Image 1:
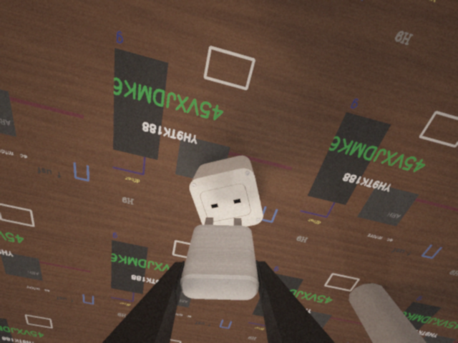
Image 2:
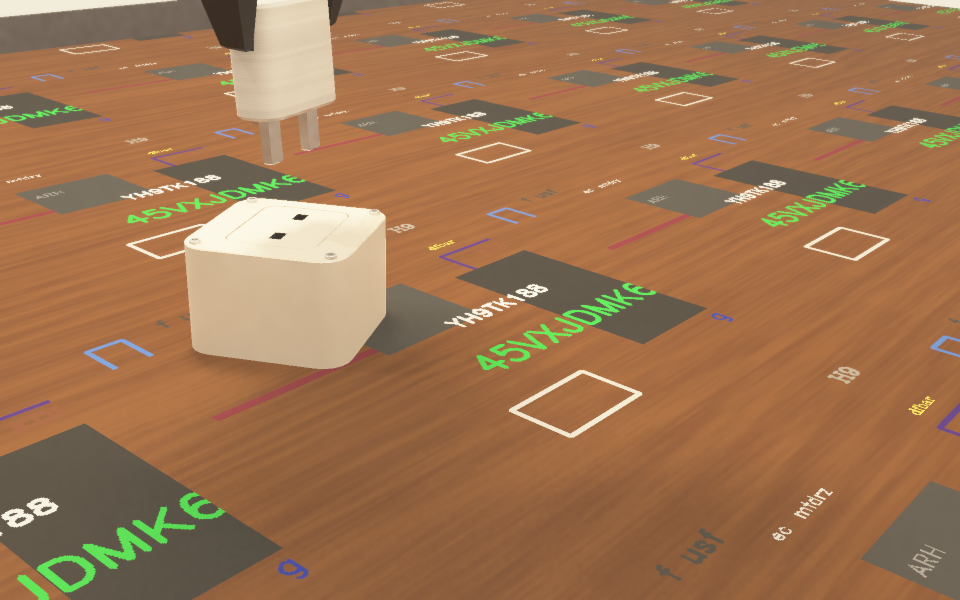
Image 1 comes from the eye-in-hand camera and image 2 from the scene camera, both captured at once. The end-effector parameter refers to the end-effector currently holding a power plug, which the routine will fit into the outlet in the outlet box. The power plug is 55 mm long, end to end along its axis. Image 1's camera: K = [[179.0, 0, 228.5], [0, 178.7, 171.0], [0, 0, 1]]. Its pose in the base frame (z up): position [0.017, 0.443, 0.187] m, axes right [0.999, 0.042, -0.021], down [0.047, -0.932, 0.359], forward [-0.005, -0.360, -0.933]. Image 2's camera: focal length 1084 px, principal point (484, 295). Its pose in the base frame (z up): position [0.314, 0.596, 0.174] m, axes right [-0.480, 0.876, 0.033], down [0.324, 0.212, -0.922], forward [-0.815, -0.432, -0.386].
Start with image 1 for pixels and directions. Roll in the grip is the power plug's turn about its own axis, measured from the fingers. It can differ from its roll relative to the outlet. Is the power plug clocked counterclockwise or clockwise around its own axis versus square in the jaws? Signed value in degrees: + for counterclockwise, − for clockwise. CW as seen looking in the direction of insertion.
0
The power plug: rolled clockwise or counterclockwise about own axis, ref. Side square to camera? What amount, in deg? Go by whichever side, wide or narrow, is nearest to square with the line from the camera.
counterclockwise, 2°
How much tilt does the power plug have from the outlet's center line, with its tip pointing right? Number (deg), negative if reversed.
-1
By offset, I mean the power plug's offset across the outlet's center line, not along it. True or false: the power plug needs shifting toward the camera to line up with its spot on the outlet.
False
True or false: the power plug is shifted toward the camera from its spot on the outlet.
True
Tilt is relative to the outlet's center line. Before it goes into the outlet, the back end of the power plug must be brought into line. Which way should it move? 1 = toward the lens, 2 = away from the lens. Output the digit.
1
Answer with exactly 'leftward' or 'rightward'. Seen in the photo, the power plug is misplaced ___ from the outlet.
leftward
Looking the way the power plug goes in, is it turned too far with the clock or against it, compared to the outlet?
With it
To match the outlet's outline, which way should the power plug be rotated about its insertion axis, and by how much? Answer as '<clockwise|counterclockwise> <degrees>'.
counterclockwise 15
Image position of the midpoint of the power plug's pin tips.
(223, 219)
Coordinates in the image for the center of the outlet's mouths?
(225, 203)
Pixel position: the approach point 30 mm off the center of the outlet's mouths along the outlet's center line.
(224, 223)
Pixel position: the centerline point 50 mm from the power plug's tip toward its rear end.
(219, 279)
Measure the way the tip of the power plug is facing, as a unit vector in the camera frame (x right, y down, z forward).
[0.01, -0.42, 0.91]
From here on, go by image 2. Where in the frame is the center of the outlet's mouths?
(289, 226)
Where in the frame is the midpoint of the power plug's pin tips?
(292, 155)
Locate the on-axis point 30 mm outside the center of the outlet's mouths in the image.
(286, 147)
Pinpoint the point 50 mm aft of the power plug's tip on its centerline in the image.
(278, 13)
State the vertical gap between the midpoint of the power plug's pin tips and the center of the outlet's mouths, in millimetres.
27.0 mm
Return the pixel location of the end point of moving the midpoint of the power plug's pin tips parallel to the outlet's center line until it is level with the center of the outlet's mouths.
(295, 226)
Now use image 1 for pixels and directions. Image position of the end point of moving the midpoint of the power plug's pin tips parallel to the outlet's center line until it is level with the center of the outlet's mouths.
(225, 201)
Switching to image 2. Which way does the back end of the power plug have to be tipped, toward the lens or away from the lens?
Toward the lens
